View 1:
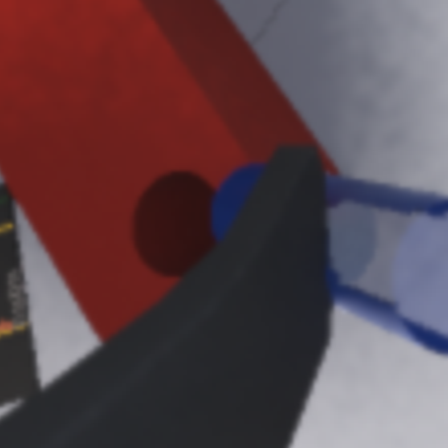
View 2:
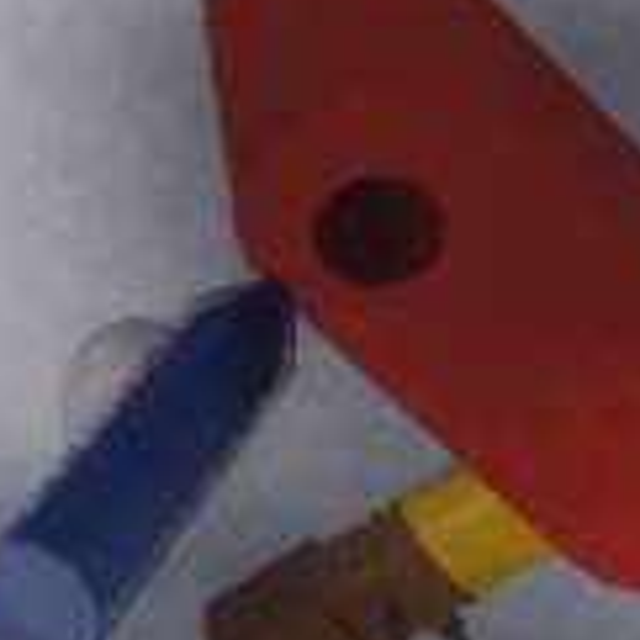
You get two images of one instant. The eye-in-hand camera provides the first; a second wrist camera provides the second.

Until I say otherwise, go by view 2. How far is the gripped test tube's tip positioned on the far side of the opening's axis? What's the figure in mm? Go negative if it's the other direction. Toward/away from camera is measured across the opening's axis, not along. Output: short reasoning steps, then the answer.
View 2: tip at (282, 287), opening at (378, 232)
View 1: tip at (237, 205), opening at (177, 223)
Let g be the gap along the axis, d the offset away from view 2's camera, and s the offset to the right in view 2
s ≈ -9.9 mm
In view 2 it looks 3.0 mm out along the axis: 0.58 g + 0.81 d + 0.04 s = 3.0
In view 1 it looks -0.7 mm across the axis (down is positive): -1.0 d = -0.7
Solving: g = 4.9 mm, d = 0.7 mm
Answer: +0.7
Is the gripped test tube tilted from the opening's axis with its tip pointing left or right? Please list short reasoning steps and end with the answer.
Tip at (282, 287)
30 mm back along its center line: (131, 482)
If it were straight, that would be at (324, 520)
The difference has a component of 183.2 px left
At about 12.54 px/mm, that's 183.2 / 12.54 = 14.6 mm
Its tail end leans asin(14.6 / 30) = 29° that way, so its tip points right
Answer: right
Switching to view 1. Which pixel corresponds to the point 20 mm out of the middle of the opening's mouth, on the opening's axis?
(120, 234)
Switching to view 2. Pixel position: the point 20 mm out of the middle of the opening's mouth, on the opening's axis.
(416, 369)
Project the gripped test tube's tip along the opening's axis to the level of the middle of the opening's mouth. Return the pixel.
(277, 257)
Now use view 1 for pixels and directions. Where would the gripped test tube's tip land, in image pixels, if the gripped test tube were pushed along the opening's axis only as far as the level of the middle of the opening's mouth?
(248, 203)
